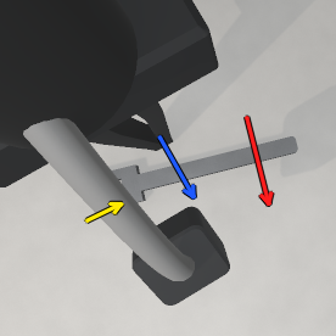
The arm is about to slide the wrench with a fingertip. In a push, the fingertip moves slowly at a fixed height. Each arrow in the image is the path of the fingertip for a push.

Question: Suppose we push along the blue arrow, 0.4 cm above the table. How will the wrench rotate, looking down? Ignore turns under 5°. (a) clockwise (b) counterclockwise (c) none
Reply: b
